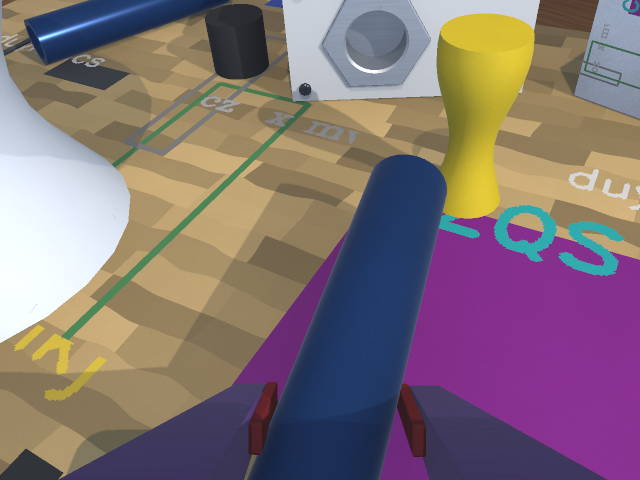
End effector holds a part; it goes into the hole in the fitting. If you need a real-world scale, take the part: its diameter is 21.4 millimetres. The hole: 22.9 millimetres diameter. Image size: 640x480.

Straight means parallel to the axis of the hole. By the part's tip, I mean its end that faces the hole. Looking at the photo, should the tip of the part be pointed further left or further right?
It should be pointed further left.
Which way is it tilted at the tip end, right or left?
right
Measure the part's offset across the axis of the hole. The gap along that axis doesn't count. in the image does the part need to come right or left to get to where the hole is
left
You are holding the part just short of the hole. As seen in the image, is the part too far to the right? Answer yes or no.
Yes
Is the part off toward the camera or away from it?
away
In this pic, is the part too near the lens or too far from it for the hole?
Too far
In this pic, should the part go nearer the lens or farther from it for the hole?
Nearer
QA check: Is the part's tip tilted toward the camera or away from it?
The tip is tilted 2.9° away from the camera.
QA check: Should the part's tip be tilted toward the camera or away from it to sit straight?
The tip should be tilted 2.9° toward the camera.
